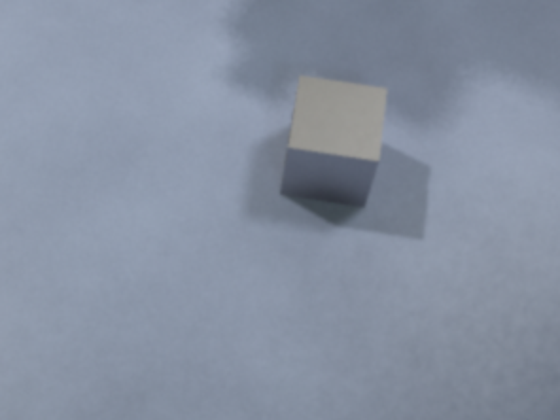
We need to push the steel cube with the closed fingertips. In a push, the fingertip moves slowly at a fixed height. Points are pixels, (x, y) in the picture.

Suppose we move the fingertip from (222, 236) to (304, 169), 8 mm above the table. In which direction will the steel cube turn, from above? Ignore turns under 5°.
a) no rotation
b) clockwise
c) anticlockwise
b
